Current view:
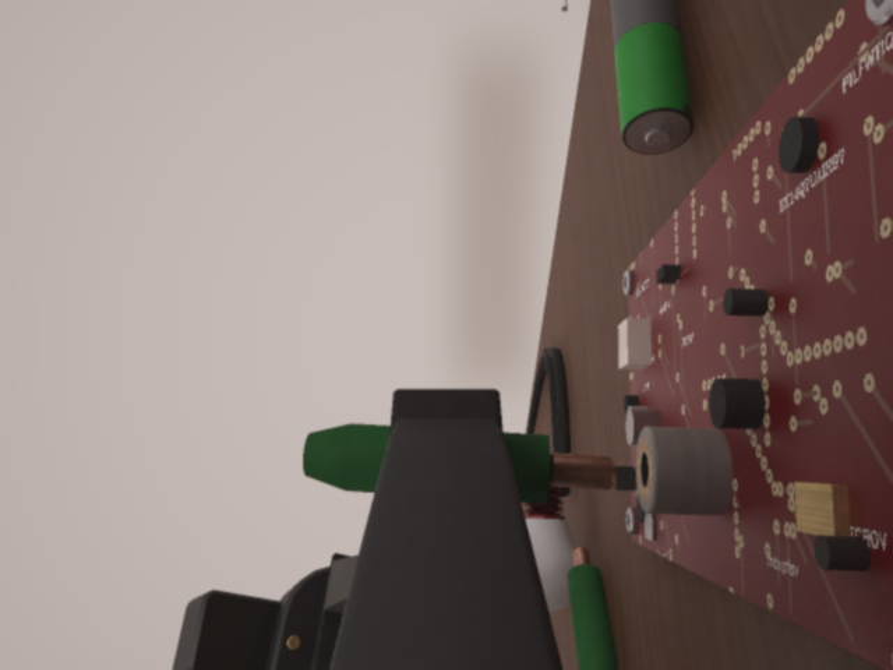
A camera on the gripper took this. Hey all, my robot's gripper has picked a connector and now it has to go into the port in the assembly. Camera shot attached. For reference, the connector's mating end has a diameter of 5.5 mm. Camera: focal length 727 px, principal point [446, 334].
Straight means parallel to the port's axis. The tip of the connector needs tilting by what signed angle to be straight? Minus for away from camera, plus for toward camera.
-2°
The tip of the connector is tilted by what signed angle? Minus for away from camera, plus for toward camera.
+2°
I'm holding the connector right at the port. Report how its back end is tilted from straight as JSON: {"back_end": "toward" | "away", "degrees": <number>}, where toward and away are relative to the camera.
{"back_end": "away", "degrees": 2}
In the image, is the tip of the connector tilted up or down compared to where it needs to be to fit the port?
down
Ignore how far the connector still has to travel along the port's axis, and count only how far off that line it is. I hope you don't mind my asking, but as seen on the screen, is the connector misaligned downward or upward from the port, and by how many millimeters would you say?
Downward, 0.7 mm
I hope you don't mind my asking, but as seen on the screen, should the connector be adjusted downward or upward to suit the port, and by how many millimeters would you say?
Upward, 0.7 mm
